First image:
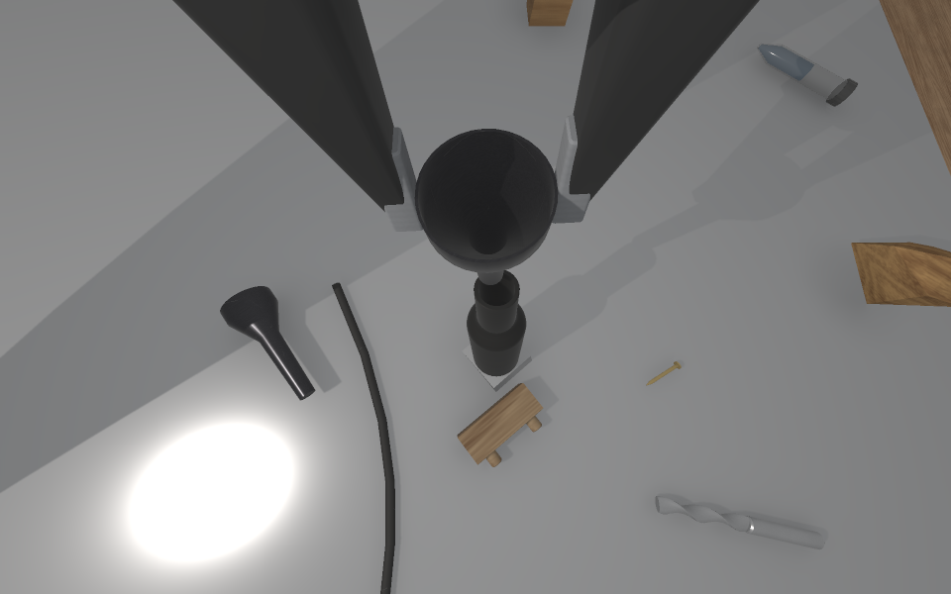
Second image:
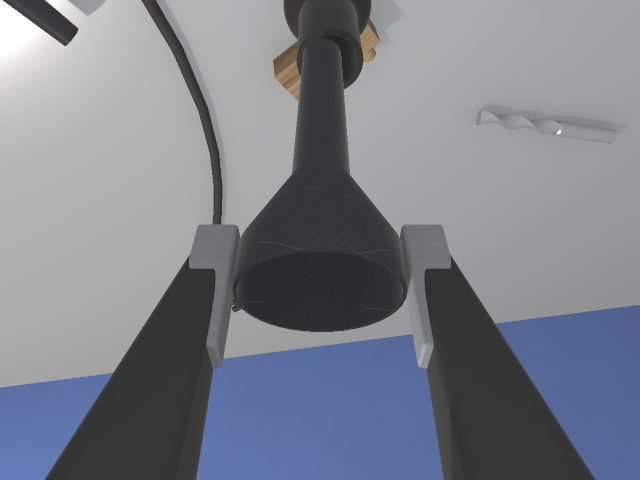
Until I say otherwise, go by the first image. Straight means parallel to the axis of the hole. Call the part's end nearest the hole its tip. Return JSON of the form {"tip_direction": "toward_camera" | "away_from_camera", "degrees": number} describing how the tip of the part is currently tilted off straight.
{"tip_direction": "away_from_camera", "degrees": 11}

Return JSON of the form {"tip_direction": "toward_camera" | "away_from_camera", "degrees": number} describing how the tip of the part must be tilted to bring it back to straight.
{"tip_direction": "toward_camera", "degrees": 11}

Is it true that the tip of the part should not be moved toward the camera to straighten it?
No

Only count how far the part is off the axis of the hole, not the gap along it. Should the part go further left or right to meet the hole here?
right

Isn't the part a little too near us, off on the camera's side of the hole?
No

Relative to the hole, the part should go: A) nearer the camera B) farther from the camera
A

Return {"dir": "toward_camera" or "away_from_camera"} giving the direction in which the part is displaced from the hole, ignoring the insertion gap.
{"dir": "away_from_camera"}
